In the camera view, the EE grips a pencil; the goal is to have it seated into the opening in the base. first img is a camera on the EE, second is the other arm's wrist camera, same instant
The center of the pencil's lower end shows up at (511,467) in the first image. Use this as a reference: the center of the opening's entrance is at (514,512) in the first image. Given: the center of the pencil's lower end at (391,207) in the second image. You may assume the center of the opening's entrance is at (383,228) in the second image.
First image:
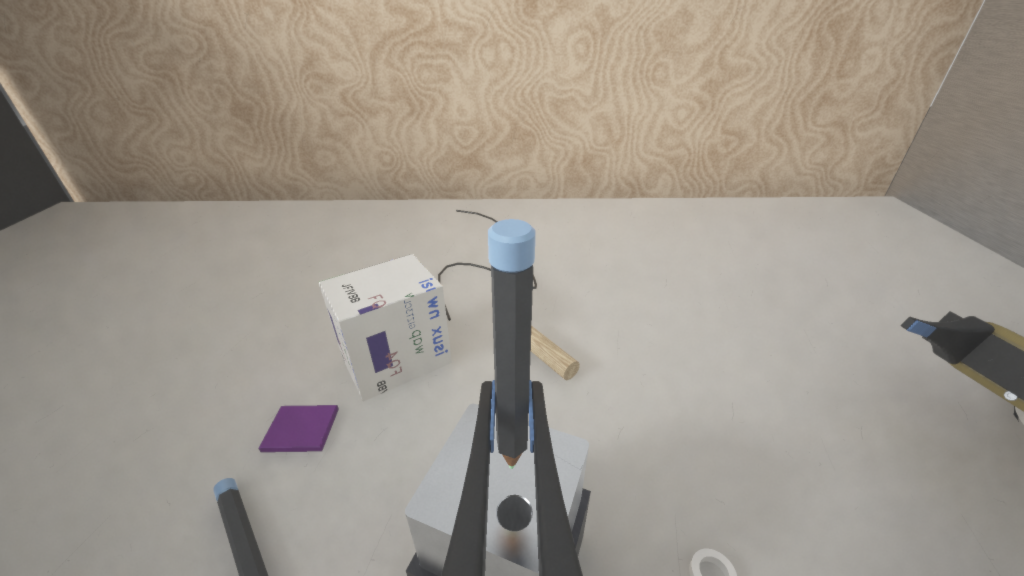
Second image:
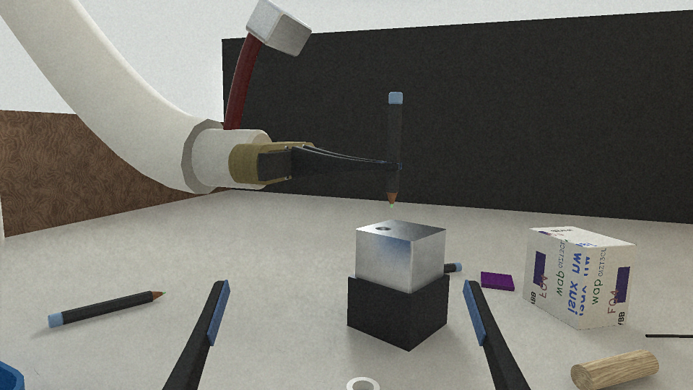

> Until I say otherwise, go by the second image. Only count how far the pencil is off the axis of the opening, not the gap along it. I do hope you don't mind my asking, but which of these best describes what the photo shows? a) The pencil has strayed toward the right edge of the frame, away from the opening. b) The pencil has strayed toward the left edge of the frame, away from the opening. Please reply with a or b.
a
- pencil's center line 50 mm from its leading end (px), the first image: (511,361)
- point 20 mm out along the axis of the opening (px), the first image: (514,480)
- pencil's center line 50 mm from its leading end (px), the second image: (393,145)
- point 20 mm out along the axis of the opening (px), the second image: (384,204)
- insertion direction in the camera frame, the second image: [-0.02, 0.99, 0.15]
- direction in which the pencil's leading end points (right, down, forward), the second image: [-0.02, 0.99, 0.16]
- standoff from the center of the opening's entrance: 18 mm
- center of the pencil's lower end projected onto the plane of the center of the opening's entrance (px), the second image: (390,229)
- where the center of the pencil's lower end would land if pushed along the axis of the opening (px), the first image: (512,496)
